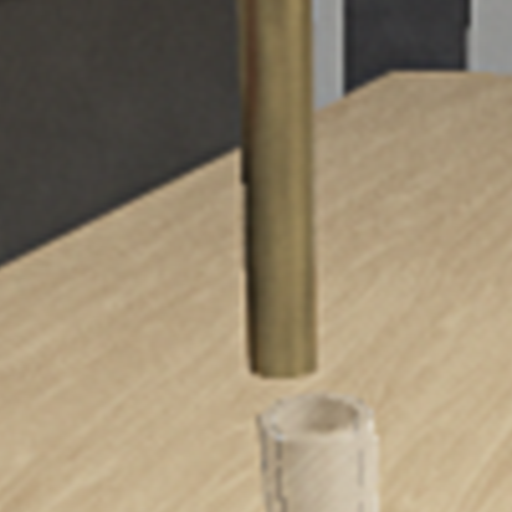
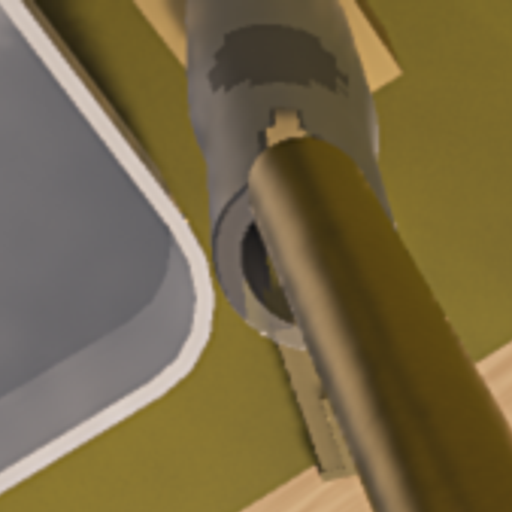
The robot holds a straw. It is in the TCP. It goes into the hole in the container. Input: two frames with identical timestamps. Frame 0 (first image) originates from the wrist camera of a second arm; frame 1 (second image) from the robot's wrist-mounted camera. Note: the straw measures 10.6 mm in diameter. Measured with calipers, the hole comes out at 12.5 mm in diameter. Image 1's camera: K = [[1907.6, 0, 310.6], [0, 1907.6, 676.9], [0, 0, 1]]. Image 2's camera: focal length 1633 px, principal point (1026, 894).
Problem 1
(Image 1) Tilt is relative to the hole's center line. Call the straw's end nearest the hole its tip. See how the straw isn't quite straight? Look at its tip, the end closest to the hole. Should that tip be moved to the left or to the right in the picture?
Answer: Right
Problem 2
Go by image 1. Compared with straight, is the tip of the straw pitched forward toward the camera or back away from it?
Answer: The tip is pitched forward toward the camera.
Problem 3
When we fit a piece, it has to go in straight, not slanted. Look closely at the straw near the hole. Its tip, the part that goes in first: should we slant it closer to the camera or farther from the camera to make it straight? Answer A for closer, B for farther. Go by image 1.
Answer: B
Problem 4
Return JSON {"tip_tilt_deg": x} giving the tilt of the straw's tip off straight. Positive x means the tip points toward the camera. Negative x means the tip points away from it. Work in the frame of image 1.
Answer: {"tip_tilt_deg": 4}
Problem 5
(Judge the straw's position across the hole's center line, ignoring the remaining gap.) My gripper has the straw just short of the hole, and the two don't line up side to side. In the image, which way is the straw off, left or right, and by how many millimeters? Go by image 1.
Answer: Left, 5 mm
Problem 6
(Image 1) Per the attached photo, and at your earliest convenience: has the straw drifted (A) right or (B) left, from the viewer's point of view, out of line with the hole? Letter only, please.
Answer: B
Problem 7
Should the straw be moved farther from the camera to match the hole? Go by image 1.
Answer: No
